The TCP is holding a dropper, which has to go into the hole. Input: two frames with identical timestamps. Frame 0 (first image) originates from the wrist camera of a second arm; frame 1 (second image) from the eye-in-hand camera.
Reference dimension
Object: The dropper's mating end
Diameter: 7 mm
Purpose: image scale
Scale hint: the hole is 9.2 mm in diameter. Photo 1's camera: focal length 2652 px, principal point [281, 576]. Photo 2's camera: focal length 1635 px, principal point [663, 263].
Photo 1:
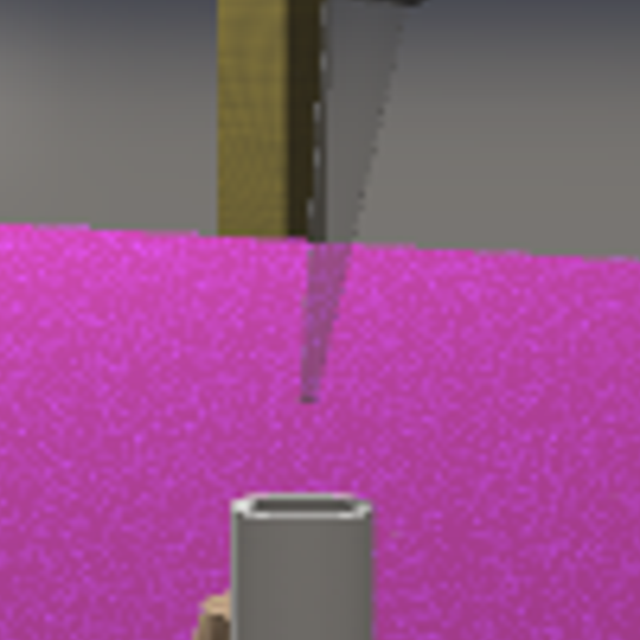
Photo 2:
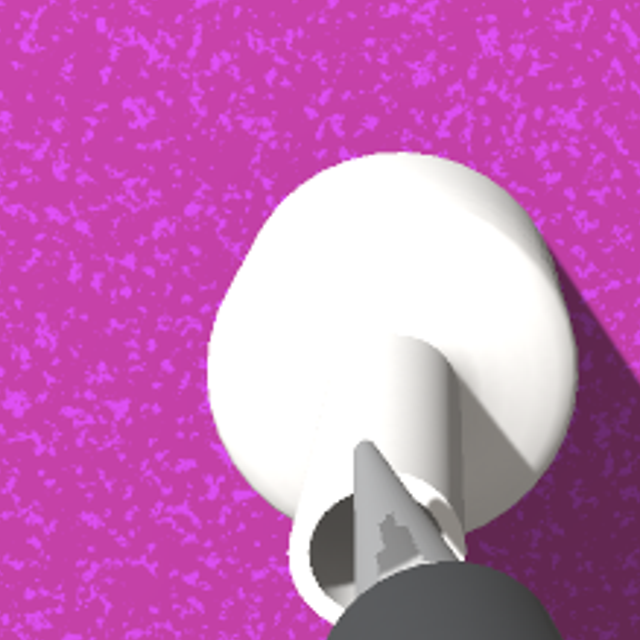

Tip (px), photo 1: [306, 402]
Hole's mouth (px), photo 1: [302, 505]
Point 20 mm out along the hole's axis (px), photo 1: [304, 263]
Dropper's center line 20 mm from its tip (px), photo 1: [341, 168]
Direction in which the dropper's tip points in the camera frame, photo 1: [-0.14, 0.97, 0.17]
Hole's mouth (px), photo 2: [377, 553]
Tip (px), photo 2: [365, 450]
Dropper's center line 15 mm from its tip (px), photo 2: [390, 527]
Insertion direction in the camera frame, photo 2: [-0.13, -0.22, 0.97]
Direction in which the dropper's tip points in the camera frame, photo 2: [-0.26, -0.17, 0.95]
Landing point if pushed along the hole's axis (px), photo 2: [370, 415]
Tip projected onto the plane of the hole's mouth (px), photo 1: [306, 484]
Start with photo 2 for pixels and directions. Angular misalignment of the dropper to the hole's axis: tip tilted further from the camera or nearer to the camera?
Further
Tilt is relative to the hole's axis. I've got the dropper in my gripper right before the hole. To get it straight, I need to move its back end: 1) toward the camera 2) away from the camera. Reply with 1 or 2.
2
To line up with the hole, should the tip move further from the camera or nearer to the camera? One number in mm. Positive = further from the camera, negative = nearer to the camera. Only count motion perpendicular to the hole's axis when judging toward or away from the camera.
9.7
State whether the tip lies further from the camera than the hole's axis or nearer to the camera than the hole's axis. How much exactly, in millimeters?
Nearer, 9.7 mm
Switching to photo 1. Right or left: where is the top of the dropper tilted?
right
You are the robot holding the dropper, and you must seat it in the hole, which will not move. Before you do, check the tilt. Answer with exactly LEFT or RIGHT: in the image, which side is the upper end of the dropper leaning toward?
RIGHT
